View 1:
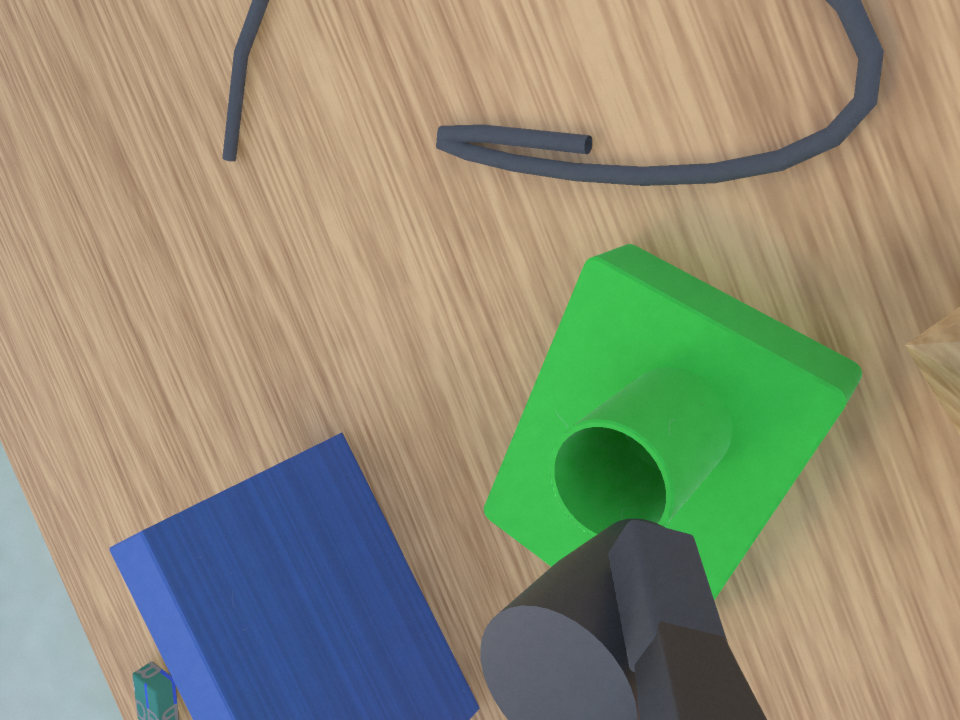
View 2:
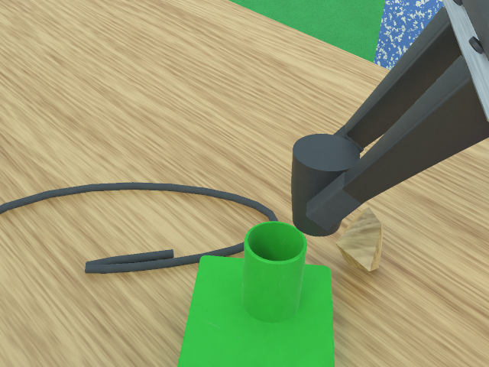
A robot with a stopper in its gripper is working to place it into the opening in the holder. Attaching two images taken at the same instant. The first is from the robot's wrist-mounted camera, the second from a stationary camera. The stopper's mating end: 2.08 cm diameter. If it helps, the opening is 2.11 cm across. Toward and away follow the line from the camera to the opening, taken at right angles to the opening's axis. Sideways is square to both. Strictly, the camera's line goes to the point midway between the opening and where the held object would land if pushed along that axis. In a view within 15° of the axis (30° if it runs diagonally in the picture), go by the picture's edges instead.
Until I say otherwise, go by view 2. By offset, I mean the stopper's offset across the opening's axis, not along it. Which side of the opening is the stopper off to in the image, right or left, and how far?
Right, 14 mm
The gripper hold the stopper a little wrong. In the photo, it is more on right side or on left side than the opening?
Right side
